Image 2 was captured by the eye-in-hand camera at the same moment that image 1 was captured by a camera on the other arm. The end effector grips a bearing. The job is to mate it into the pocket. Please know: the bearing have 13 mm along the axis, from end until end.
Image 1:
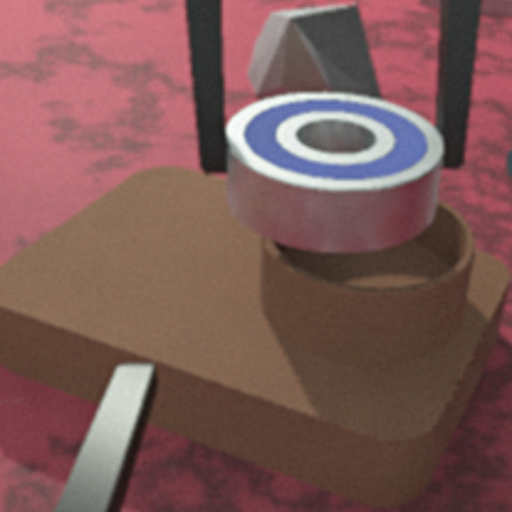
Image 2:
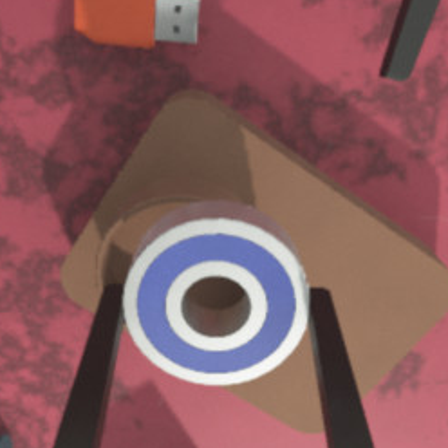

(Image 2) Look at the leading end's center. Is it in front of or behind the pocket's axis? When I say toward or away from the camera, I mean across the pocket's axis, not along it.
in front
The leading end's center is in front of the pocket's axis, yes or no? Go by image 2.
yes
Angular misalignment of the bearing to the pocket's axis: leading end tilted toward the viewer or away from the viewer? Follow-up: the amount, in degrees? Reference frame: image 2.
0.0 degrees
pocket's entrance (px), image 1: (369, 230)
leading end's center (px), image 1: (332, 196)
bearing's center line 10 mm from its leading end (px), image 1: (335, 151)
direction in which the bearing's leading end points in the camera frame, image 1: [-0.08, 0.81, 0.58]
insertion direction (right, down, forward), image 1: [-0.08, 0.81, 0.58]
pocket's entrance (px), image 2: (180, 278)
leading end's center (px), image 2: (216, 281)
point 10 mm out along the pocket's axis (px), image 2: (178, 295)
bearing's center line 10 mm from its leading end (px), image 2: (216, 300)
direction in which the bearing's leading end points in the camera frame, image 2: [0.03, -0.38, 0.93]
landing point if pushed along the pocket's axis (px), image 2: (216, 262)
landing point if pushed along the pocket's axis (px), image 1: (329, 244)
